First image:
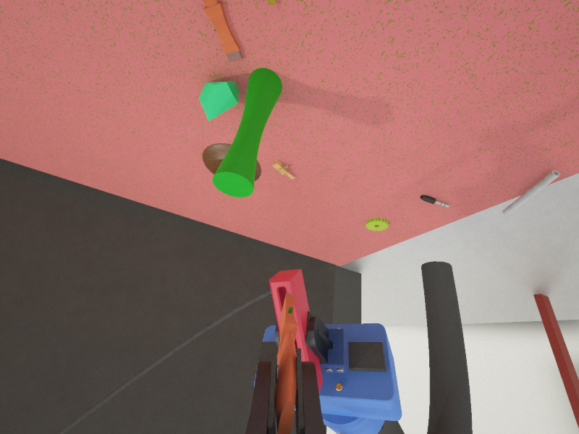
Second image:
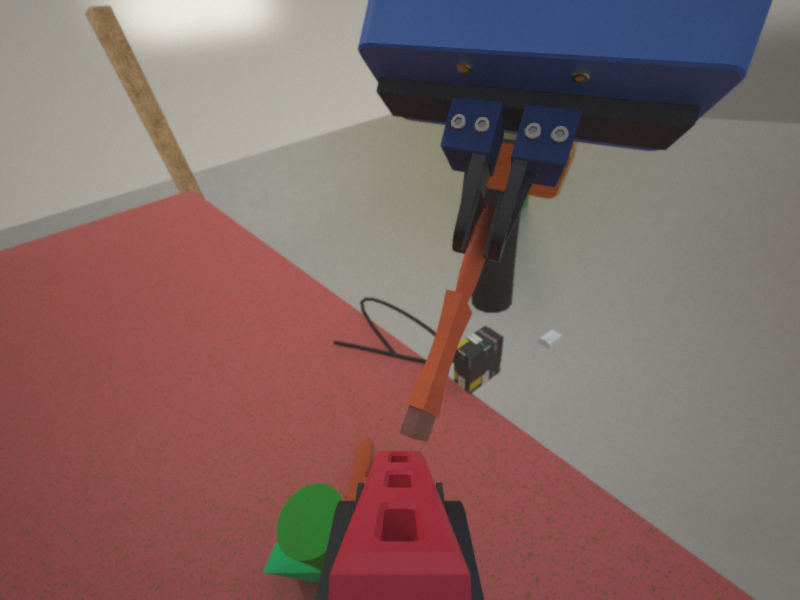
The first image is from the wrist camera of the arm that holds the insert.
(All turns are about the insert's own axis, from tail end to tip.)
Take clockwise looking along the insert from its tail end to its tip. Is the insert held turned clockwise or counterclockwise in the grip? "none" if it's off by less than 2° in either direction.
Clockwise
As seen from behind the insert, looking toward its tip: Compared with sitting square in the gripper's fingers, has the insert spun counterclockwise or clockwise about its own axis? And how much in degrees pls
12° clockwise
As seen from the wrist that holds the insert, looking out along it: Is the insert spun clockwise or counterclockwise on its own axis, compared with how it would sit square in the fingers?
Clockwise
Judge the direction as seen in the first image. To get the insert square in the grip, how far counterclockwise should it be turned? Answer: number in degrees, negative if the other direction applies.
12
